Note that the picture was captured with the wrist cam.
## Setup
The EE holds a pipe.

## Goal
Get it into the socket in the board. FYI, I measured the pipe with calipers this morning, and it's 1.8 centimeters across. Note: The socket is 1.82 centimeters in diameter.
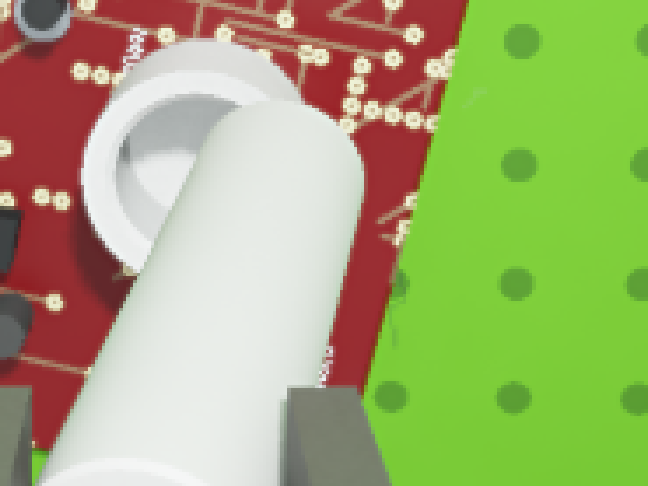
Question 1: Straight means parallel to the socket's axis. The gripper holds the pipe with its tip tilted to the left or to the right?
The tip is tilted to the right.
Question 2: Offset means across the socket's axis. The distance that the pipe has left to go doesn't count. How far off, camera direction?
3.6 mm too close to the camera.
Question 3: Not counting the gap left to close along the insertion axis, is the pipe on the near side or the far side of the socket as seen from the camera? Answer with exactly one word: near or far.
near
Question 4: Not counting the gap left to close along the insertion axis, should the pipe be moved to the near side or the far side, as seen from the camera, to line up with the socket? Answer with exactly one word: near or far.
far
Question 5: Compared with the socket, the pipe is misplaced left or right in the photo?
Right
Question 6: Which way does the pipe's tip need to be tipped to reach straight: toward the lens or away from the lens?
Away from the lens, by 6.5°.
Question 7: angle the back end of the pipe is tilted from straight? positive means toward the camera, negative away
-6.5°
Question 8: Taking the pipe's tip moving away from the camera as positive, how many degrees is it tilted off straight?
-6.5°
